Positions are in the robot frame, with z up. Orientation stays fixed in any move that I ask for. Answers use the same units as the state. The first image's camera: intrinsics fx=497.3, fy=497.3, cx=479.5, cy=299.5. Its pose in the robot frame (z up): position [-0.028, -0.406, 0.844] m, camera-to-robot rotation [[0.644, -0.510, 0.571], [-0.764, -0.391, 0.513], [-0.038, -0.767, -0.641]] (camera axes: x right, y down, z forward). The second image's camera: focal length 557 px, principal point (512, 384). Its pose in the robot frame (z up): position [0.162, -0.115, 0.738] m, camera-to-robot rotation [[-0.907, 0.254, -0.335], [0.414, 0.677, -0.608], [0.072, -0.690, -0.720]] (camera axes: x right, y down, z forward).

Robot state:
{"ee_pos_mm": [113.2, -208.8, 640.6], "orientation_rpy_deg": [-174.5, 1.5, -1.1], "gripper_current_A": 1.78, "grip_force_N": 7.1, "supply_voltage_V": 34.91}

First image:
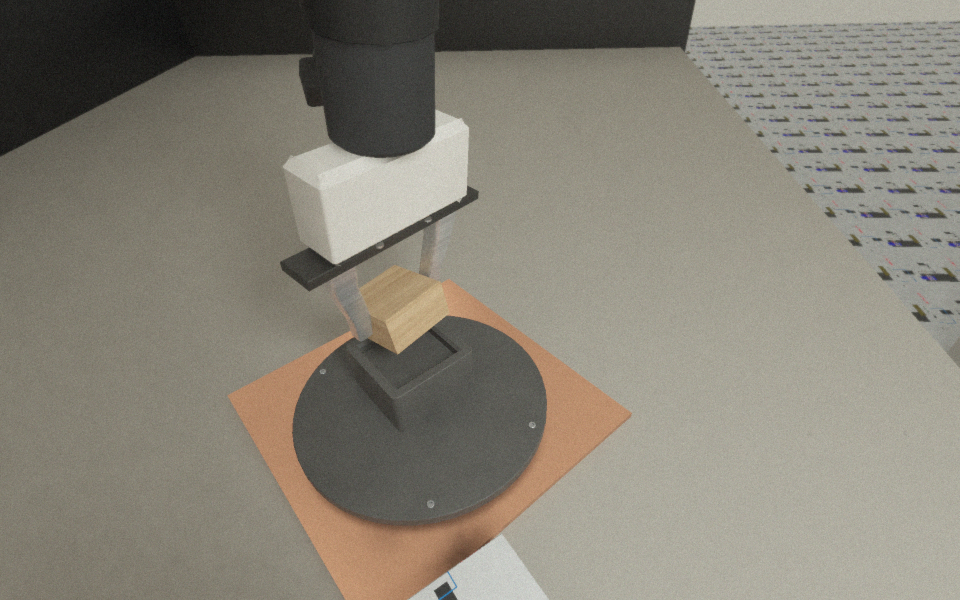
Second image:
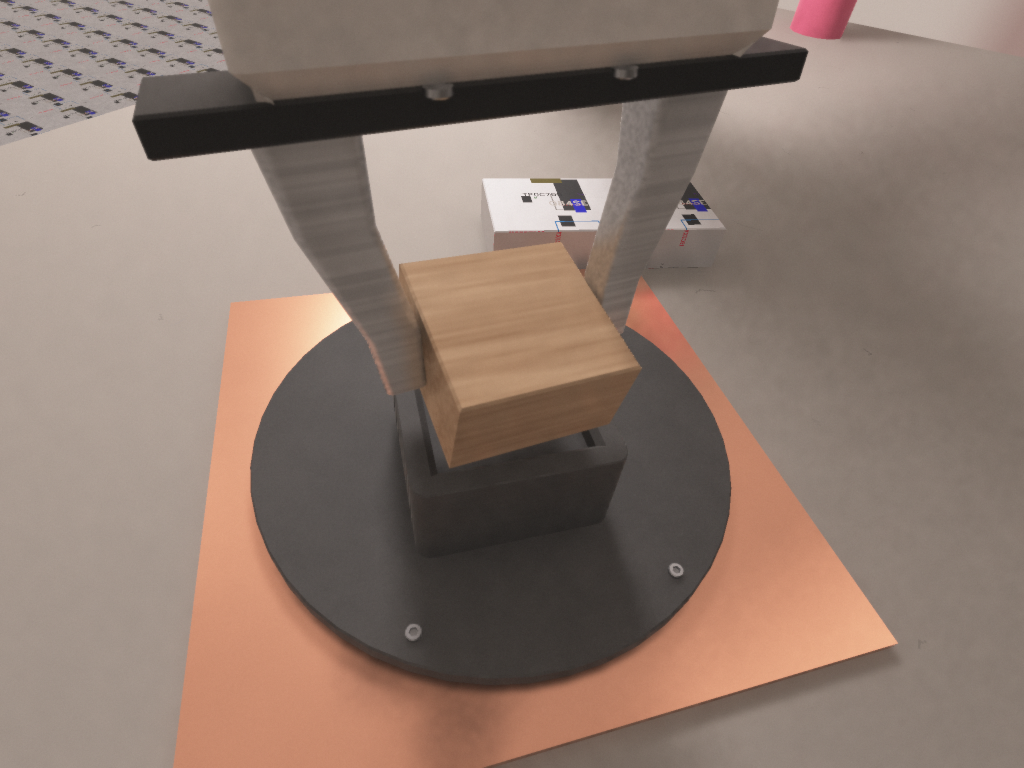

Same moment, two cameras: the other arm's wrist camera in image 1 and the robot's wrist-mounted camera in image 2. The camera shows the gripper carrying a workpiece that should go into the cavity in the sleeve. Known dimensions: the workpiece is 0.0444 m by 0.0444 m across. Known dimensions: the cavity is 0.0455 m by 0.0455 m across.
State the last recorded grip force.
7.1 N
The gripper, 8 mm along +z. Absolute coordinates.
[113.2, -208.8, 648.6]
